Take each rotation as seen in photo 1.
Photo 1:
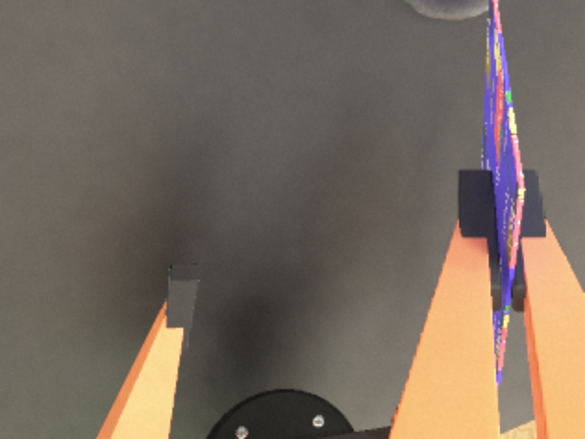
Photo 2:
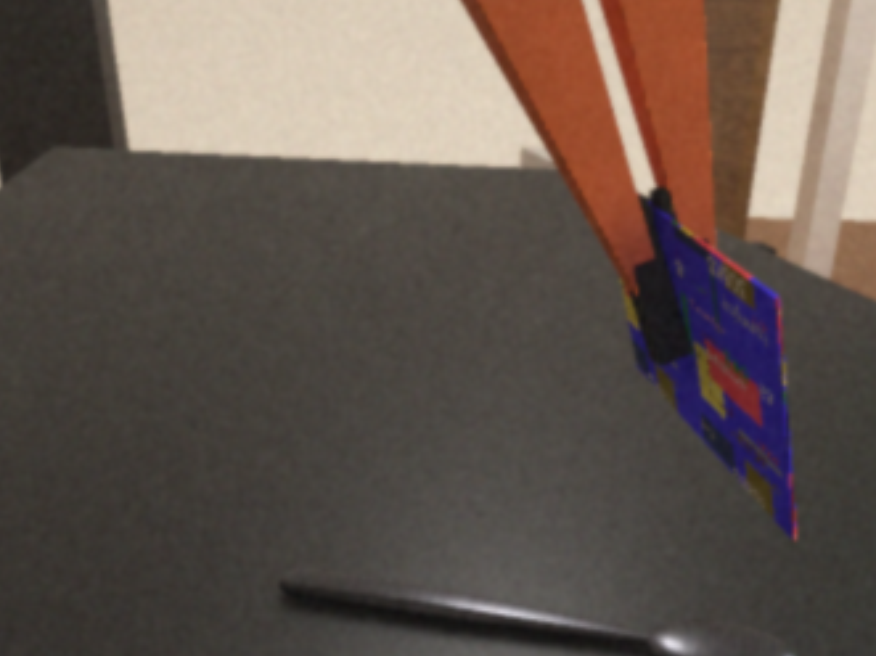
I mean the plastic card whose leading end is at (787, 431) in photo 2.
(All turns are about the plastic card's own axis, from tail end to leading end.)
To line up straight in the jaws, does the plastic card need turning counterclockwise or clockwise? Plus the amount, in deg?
clockwise, 3°
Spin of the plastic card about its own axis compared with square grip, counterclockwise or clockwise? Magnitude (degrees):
counterclockwise, 3°
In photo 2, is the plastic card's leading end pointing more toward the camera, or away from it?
toward
